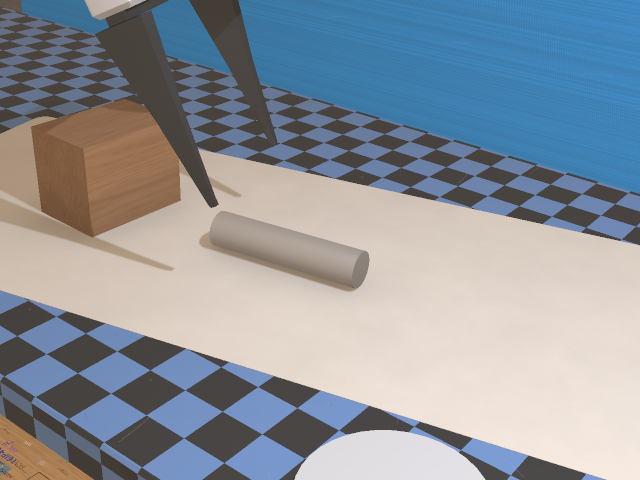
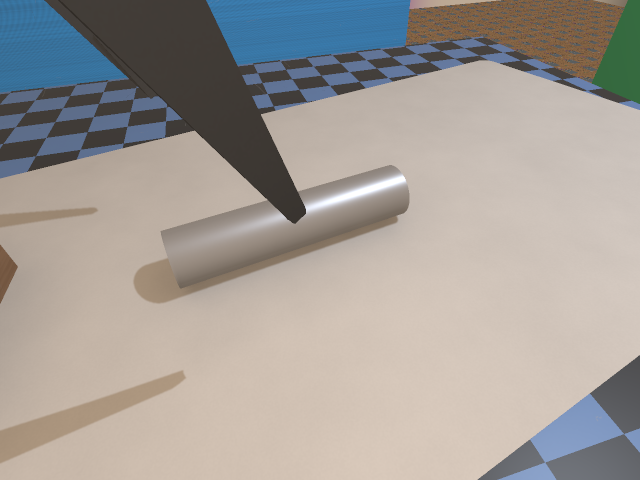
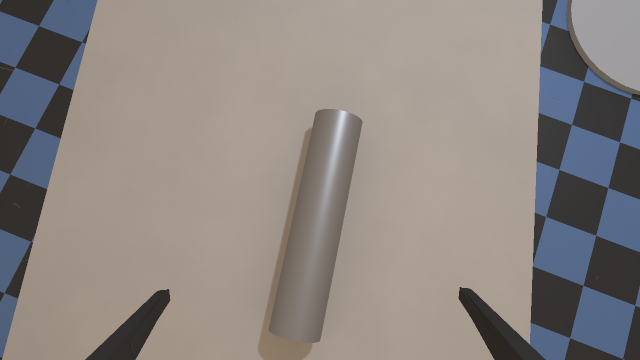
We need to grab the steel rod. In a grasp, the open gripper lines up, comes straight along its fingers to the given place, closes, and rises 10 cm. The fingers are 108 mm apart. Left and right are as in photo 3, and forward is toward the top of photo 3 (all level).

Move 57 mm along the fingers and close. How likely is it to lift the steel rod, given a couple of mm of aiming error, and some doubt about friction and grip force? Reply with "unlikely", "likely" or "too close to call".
likely
